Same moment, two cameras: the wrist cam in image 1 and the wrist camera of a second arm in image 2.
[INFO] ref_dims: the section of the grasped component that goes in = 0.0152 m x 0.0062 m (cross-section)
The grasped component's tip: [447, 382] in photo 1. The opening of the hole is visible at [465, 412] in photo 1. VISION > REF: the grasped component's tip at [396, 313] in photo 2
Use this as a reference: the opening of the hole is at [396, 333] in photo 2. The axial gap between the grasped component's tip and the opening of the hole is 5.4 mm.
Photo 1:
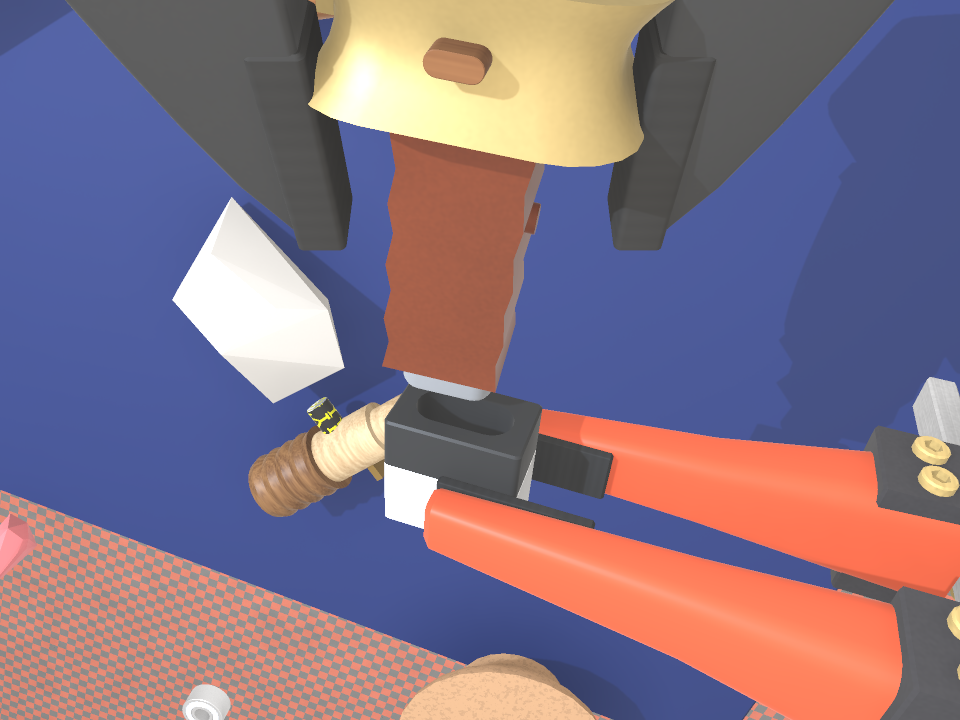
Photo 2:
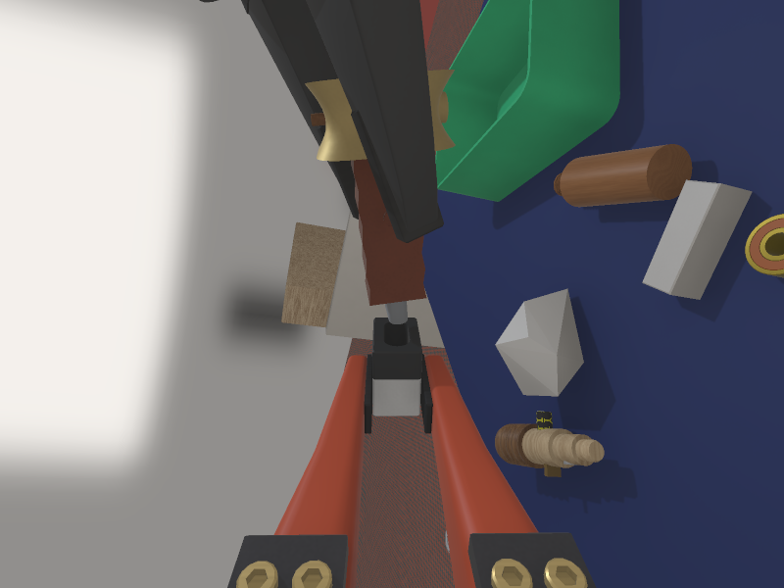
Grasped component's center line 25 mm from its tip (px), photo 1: [461, 261]
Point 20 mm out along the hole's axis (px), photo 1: [472, 314]
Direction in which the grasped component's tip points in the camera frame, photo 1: [-0.11, 0.73, 0.67]
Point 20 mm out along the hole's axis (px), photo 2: [397, 274]
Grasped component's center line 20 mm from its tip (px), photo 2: [391, 256]
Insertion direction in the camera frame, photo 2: [-0.01, 0.92, 0.38]
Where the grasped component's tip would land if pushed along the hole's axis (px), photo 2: [396, 328]
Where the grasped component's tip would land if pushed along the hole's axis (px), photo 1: [446, 406]
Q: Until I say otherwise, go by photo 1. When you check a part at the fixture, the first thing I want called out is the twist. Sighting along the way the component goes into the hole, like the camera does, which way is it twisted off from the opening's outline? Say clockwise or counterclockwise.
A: counterclockwise
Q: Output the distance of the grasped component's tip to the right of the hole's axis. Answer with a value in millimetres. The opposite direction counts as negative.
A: -3.3
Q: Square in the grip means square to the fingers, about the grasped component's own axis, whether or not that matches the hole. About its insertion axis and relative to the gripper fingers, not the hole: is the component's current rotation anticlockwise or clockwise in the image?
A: clockwise
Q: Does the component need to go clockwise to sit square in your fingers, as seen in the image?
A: No
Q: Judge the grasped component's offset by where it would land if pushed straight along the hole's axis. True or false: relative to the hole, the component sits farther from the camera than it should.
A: True
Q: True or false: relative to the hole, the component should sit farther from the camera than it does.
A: False
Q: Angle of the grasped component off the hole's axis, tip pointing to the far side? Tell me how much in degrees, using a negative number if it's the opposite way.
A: 6
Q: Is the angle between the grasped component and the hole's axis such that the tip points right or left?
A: Left
